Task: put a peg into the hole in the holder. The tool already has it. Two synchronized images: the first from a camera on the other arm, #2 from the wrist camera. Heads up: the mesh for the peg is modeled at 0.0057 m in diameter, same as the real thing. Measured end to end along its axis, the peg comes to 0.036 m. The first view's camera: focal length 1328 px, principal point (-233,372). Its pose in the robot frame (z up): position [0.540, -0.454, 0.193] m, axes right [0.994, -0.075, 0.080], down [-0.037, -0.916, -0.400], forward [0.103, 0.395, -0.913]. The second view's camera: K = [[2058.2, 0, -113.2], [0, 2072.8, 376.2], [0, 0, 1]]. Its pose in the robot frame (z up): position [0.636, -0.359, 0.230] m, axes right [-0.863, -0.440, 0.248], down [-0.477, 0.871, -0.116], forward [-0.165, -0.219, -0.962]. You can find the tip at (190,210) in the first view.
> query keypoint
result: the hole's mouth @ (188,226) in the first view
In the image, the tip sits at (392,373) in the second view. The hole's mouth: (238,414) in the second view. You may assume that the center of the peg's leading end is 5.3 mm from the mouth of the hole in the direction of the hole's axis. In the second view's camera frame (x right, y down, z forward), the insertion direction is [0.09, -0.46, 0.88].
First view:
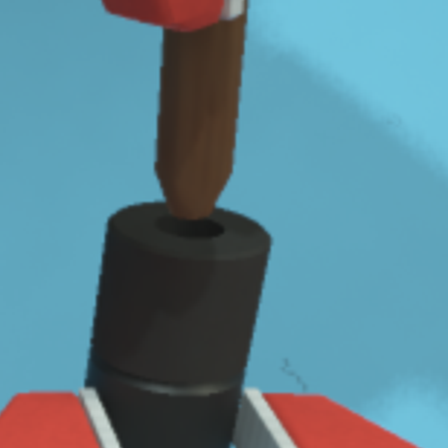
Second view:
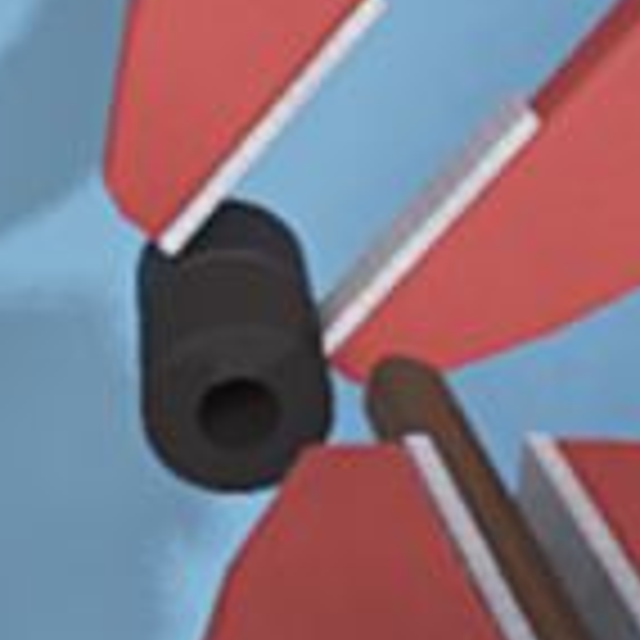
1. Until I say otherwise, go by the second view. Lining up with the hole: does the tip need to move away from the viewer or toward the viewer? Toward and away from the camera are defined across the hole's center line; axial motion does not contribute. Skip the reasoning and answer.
away
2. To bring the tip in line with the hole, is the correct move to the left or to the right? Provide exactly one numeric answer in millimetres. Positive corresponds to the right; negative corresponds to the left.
-10.7
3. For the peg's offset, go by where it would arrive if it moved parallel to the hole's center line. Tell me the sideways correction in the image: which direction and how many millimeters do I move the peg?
Left, 10.7 mm
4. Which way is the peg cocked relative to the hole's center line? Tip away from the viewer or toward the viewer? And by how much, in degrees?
2.4° toward
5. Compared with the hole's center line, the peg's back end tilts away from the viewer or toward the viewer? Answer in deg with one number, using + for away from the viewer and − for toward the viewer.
+2.4
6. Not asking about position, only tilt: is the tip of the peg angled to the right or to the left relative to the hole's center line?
left
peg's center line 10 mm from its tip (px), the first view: (199,86)
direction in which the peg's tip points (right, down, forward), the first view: [0.09, 0.86, 0.51]
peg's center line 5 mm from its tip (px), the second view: (412,410)
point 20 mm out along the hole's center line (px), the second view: (258,569)
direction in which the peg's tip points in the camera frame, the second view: [-0.03, -0.48, 0.88]
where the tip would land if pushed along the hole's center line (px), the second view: (383,338)
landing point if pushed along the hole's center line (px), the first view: (179,273)
